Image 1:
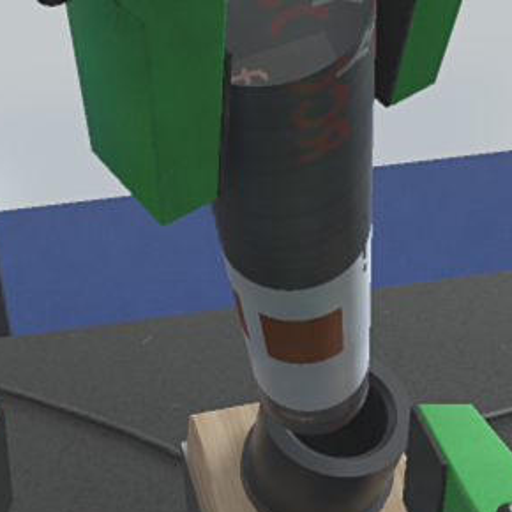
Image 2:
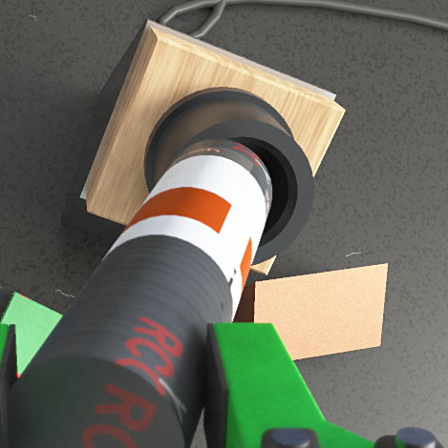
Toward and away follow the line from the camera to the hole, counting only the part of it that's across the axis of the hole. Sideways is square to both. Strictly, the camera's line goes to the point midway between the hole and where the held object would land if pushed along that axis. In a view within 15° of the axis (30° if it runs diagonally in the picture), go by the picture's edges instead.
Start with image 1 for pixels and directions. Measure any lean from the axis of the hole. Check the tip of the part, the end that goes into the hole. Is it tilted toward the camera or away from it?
Away from it
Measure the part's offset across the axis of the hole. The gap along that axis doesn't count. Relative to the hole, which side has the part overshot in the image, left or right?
Left
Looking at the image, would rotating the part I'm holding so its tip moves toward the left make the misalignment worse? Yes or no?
No
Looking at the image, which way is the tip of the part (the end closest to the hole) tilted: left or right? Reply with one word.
right
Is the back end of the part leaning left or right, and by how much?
Left, 9°
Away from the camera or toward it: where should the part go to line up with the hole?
Away from it
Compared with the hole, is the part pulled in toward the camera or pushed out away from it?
Pulled in
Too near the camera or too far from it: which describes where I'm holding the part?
Too near the camera.
